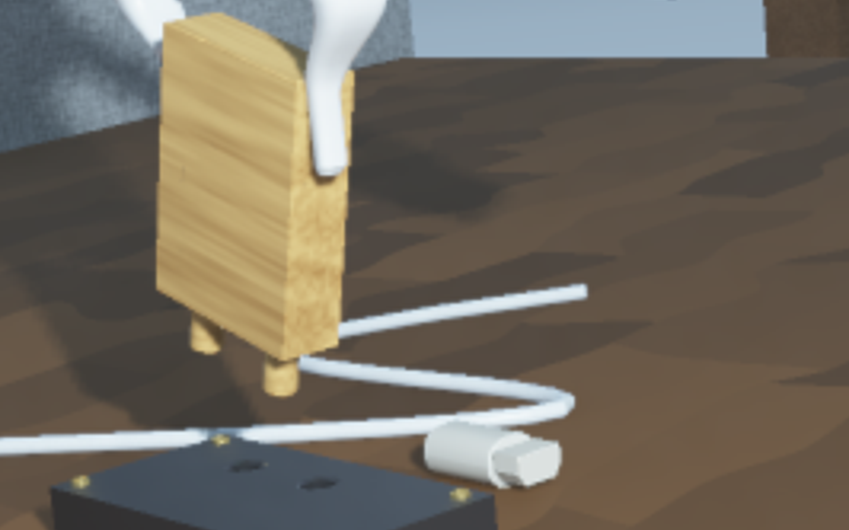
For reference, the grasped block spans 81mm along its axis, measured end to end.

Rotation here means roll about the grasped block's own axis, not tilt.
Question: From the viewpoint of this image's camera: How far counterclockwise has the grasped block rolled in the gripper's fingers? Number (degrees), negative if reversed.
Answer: 7

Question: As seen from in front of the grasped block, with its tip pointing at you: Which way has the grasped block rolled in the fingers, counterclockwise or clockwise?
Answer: clockwise

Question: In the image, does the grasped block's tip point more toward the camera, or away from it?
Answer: away

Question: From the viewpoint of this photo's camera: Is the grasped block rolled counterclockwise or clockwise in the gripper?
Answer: counterclockwise

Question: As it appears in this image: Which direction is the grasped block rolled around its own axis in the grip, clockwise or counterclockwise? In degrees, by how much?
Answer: counterclockwise, 7 degrees
